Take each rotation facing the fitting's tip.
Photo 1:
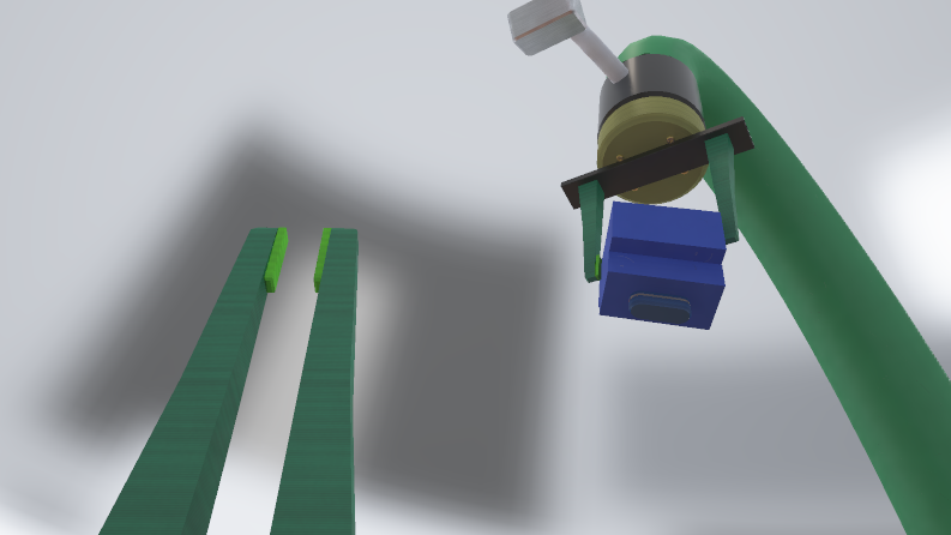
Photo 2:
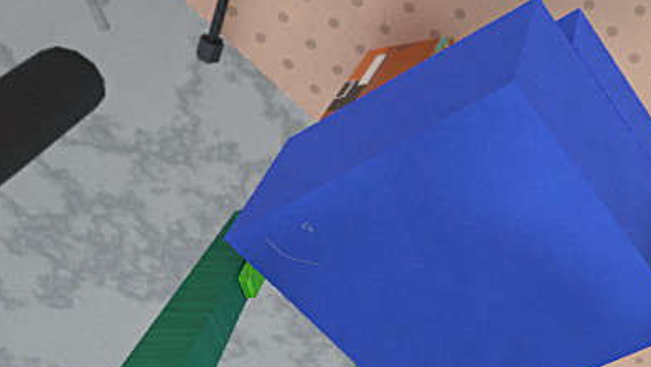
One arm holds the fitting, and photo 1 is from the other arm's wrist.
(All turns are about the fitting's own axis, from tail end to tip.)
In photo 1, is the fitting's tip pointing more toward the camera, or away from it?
Toward
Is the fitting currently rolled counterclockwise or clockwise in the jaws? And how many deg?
Clockwise, 31°
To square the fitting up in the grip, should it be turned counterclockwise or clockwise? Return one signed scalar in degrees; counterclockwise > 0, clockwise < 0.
31
